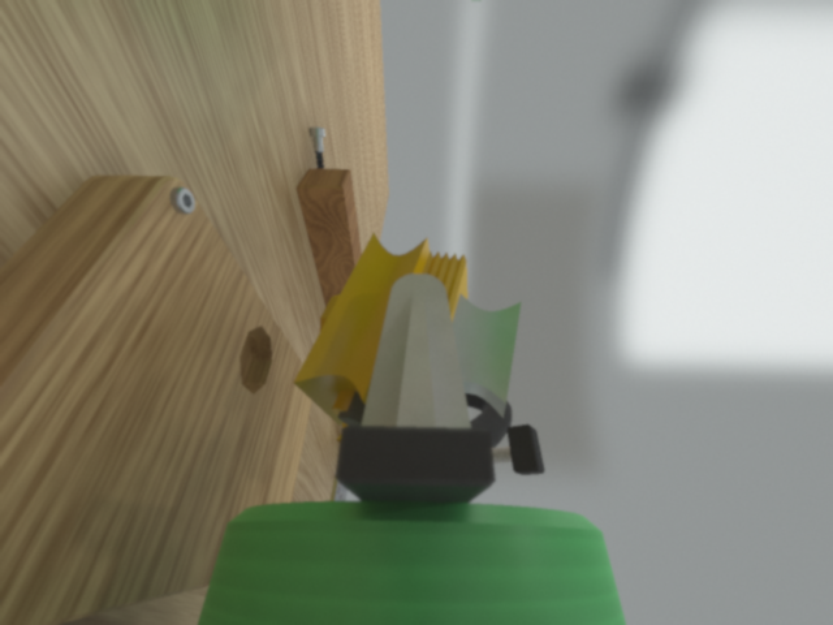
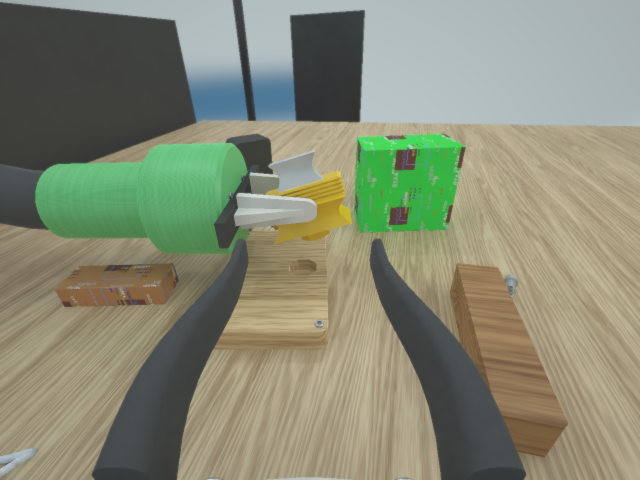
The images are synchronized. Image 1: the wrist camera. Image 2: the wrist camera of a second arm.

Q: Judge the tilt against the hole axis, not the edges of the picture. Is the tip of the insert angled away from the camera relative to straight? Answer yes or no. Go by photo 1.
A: yes

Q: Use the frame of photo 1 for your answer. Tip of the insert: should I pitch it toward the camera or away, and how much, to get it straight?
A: Toward, 15°

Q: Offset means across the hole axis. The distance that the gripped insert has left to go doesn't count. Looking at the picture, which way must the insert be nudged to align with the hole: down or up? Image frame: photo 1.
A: Down

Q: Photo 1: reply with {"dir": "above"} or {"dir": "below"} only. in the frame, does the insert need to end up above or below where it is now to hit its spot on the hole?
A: {"dir": "below"}

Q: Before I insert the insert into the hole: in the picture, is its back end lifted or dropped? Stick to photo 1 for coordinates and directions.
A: Dropped

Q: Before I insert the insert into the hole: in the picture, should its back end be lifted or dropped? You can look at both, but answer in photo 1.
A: Lifted

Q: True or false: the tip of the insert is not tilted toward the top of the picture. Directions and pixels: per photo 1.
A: False
